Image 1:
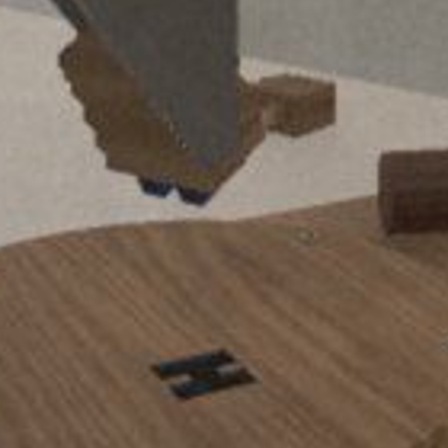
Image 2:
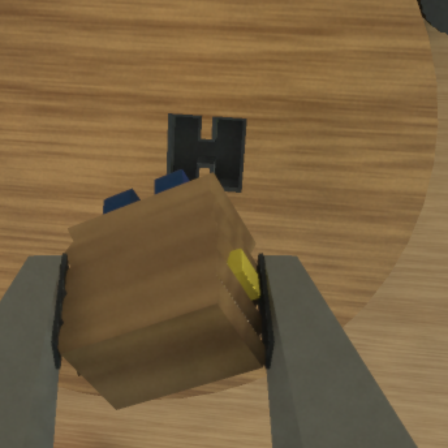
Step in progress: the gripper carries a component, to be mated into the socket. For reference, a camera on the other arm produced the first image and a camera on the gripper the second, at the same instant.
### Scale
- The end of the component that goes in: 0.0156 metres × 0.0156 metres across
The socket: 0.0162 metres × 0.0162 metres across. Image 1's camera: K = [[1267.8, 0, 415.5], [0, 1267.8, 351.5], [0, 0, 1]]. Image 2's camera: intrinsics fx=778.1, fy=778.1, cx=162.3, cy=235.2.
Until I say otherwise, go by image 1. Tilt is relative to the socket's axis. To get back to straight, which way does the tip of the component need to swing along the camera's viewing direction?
Toward the camera

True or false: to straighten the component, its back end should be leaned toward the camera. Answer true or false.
false

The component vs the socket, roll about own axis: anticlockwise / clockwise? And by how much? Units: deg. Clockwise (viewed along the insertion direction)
27 degrees anticlockwise

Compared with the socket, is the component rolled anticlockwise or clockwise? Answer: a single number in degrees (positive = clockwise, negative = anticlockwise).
-27

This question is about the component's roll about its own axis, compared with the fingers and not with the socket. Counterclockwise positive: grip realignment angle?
-27°

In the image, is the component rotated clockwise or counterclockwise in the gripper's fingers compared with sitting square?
counterclockwise

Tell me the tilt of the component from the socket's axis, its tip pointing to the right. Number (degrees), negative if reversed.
16

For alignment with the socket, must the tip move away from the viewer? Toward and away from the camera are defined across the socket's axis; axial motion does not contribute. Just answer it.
No

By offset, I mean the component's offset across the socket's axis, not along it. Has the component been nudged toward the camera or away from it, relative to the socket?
Away from it
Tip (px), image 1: (196, 178)
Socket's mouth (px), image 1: (203, 374)
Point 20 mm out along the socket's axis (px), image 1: (198, 288)
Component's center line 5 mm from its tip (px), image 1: (188, 158)
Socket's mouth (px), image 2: (205, 153)
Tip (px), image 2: (162, 211)
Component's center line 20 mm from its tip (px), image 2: (162, 294)
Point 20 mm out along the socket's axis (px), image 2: (196, 183)
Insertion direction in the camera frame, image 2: [0.15, -0.41, 0.90]
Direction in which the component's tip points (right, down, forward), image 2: [0.00, -0.70, 0.71]
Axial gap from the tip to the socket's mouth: 42 mm
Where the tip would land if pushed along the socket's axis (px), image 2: (189, 142)
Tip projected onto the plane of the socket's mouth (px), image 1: (206, 364)
